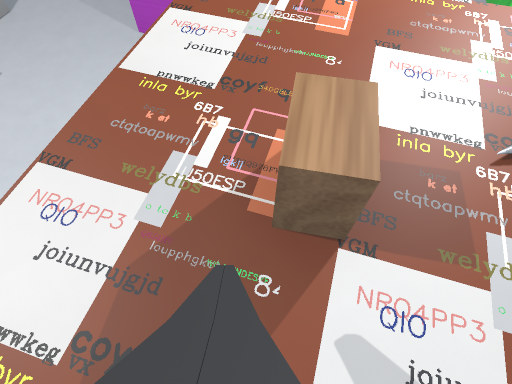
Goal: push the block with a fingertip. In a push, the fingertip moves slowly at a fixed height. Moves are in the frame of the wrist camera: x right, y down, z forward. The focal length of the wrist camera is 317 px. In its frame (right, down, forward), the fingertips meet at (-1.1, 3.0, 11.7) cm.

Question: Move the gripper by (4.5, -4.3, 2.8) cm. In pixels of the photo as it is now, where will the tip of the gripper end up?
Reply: (330, 163)

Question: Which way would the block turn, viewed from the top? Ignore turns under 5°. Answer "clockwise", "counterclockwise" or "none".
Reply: counterclockwise
